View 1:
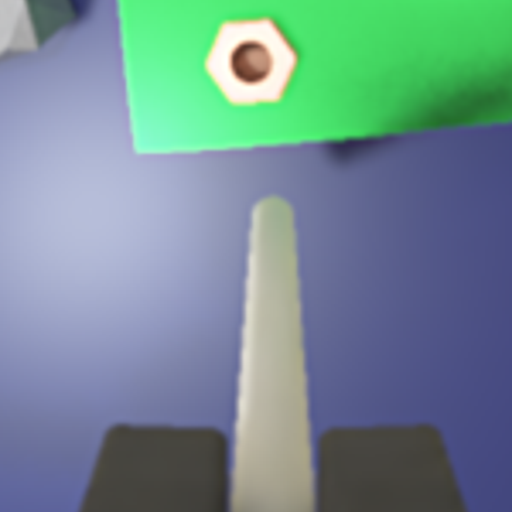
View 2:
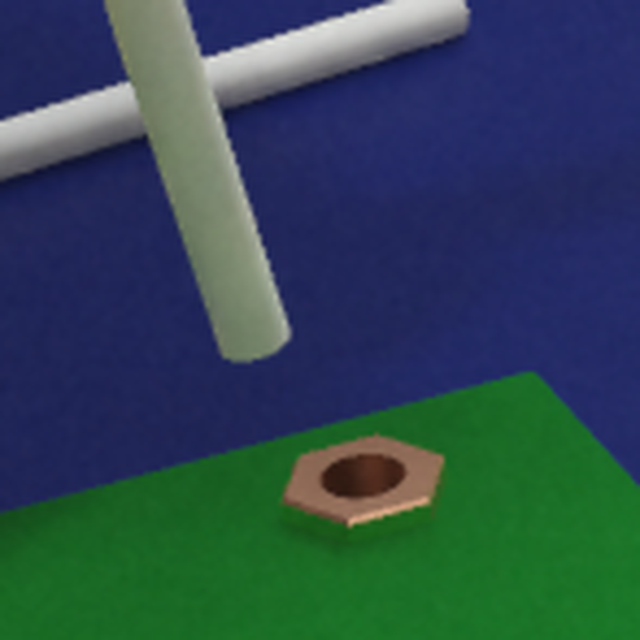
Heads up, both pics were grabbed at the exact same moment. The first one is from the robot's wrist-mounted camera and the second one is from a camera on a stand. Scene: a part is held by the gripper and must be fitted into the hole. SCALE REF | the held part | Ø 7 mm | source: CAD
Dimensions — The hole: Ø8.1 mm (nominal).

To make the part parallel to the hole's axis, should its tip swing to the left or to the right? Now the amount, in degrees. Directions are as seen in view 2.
left, 9.3°
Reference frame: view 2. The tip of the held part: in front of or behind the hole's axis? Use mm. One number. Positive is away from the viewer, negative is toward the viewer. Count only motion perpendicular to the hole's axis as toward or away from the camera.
26
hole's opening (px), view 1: (250, 62)
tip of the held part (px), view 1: (273, 215)
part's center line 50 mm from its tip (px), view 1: (273, 327)
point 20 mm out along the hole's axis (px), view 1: (226, 79)
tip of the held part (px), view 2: (255, 341)
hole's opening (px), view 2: (362, 476)
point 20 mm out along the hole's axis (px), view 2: (341, 287)
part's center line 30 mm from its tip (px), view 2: (169, 79)
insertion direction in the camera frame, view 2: [0.04, 0.90, 0.44]
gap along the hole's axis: 2 mm
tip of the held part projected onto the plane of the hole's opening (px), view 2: (257, 357)
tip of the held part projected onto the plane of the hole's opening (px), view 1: (274, 212)
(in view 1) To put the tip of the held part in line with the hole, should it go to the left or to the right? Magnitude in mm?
left, 4 mm
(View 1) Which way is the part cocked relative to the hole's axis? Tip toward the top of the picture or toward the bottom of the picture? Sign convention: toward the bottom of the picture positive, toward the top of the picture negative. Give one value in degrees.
-0.1
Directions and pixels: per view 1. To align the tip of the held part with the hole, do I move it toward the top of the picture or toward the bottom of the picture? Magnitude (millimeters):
up, 27 mm
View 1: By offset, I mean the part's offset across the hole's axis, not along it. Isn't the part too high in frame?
No
